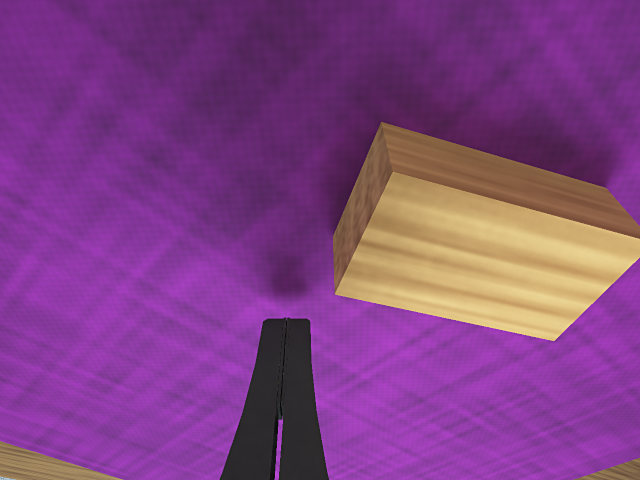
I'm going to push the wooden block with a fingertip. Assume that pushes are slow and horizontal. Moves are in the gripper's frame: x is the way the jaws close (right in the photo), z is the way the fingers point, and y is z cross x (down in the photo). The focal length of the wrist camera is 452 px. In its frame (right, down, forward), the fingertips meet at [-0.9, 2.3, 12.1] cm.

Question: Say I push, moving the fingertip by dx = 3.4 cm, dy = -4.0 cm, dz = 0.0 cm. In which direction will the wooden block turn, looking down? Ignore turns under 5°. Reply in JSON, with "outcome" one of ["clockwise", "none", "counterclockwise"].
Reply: {"outcome": "clockwise"}

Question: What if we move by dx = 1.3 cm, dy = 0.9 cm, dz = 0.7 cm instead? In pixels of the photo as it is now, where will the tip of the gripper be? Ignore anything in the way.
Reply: [334, 325]

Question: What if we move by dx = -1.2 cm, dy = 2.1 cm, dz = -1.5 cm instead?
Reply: [243, 417]

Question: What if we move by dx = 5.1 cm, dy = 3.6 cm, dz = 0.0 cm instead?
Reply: [453, 396]
